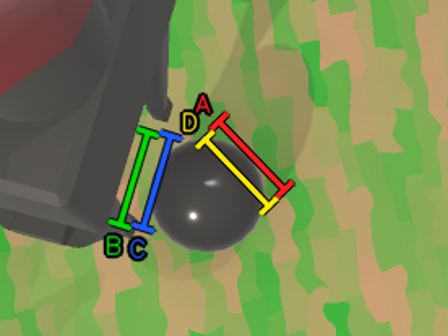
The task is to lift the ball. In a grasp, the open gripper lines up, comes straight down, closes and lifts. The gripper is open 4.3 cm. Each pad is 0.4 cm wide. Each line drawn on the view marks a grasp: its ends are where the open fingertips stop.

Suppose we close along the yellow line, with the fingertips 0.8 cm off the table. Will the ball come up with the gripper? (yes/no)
no
